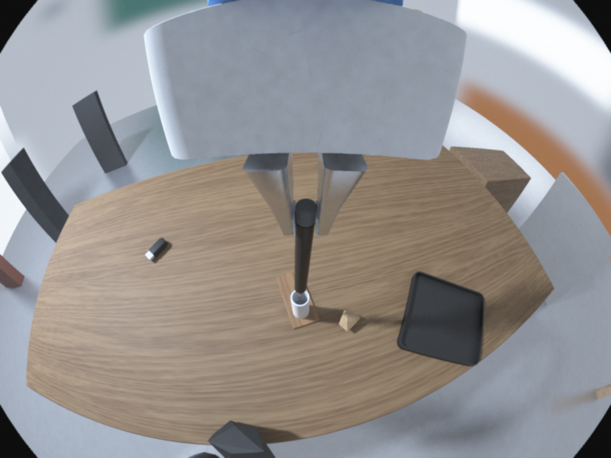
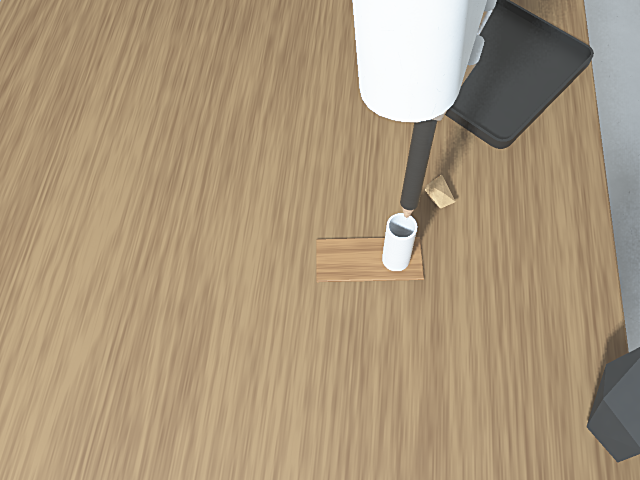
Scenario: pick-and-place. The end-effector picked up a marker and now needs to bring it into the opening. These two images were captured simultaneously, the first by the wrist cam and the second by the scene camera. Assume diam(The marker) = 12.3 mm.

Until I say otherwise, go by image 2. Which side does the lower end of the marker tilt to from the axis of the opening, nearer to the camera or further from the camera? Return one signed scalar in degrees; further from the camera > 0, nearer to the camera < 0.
-3
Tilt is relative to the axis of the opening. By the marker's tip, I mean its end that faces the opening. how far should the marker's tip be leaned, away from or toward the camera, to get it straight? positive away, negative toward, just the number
+3°
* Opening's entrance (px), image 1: (300,297)
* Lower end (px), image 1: (299,295)
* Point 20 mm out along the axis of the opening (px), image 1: (299,290)
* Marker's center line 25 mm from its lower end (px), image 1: (300,286)
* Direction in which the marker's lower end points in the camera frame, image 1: [-0.05, 0.63, 0.78]
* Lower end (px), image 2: (405,219)
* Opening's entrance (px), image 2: (402,226)
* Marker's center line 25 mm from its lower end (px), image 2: (409,199)
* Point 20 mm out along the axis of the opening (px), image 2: (404,211)
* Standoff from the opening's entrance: 10.2 mm
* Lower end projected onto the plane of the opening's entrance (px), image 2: (404,226)
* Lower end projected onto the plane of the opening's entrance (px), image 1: (300,298)
